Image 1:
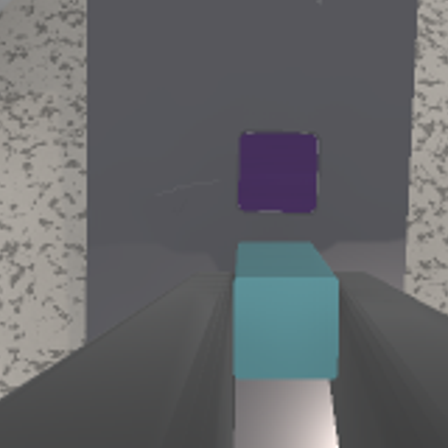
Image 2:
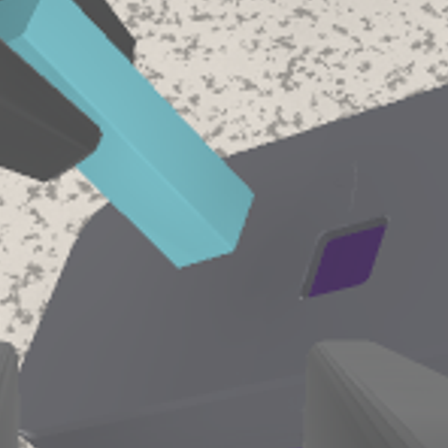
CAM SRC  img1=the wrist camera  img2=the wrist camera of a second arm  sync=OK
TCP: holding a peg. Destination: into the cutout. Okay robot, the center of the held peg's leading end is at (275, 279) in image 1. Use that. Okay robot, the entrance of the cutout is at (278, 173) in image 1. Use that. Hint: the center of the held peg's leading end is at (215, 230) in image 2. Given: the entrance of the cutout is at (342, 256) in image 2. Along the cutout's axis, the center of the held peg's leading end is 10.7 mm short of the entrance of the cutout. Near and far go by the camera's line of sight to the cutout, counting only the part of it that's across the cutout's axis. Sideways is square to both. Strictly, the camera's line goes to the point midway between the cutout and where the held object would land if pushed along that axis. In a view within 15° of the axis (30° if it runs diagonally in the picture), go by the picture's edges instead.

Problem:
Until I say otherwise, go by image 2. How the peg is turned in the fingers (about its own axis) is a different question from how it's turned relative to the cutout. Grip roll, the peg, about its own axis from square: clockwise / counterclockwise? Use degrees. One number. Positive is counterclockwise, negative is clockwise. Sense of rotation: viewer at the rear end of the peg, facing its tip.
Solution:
0

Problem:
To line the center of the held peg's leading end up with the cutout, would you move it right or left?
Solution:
Right

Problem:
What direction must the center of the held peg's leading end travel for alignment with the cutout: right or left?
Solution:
Right

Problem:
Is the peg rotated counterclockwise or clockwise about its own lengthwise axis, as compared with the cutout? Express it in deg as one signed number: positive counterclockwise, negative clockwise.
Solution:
+1

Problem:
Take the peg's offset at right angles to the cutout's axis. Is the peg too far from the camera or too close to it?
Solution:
Too far from the camera, by 12 mm.
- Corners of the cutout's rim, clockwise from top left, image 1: (239, 131), (319, 133), (316, 213), (237, 211)
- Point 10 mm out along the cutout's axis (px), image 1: (281, 174)
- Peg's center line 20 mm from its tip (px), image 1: (279, 297)
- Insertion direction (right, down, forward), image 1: [-0.01, -0.15, 0.99]
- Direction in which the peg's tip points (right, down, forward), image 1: [0.00, -0.15, 0.99]
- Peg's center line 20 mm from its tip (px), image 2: (127, 140)
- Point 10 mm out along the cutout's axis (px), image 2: (300, 211)
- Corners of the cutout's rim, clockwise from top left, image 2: (319, 232), (388, 213), (366, 281), (296, 298)
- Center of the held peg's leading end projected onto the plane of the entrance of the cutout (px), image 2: (259, 275)
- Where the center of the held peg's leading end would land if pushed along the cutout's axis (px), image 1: (272, 271)
